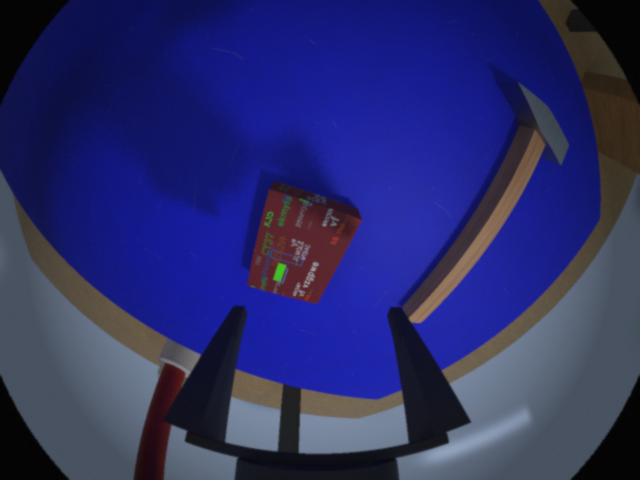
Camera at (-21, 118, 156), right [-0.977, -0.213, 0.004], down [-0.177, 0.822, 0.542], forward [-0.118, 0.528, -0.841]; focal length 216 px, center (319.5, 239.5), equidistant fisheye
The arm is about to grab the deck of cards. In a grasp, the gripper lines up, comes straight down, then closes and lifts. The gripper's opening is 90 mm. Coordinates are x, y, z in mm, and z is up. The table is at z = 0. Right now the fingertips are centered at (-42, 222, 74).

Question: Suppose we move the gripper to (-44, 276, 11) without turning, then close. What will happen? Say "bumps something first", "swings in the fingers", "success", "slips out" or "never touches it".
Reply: slips out

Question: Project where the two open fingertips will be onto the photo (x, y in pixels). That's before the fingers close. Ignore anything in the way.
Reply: (264, 294) and (353, 295)

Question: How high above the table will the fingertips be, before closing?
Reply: 11 mm

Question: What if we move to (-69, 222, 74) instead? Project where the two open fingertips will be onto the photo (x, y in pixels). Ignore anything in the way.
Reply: (286, 317) and (421, 313)

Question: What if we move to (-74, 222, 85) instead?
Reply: (293, 332) and (432, 325)
